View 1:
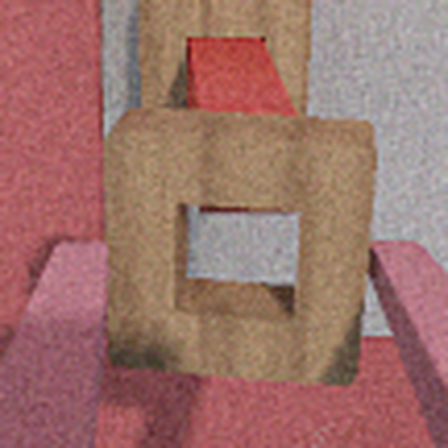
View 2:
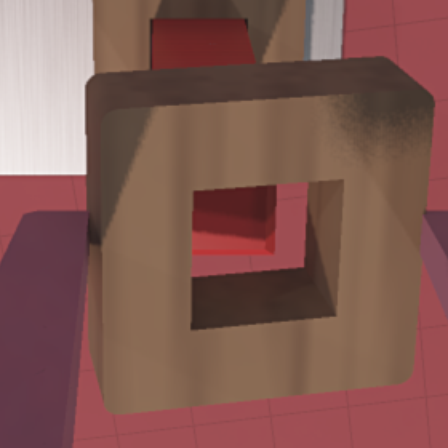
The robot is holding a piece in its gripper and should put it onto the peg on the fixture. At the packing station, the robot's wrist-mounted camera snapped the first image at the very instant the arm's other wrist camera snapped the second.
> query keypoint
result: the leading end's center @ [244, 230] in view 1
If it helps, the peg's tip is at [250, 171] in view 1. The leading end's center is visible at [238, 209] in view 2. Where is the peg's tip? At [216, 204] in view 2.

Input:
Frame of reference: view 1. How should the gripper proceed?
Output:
Swing the piece's tail end 10.2 degrees right and 3.2 degrees to the far side, pivoting on its leading end. Shift the piece 2.7 mm right and 3.8 mm to the near side. Then push it straight on.
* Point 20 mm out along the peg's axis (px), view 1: [265, 227]
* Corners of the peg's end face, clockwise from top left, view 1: [210, 132], [292, 132], [288, 208], [209, 209]
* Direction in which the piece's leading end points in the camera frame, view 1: [0.19, -0.30, 0.94]
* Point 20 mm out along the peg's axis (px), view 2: [227, 286]
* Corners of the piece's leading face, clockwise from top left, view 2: [83, 72], [394, 54], [375, 330], [88, 358]
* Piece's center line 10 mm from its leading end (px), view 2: [264, 251]
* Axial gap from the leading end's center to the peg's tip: 10.9 mm
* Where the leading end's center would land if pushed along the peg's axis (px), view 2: [231, 169]
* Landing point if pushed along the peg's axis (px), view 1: [237, 199]
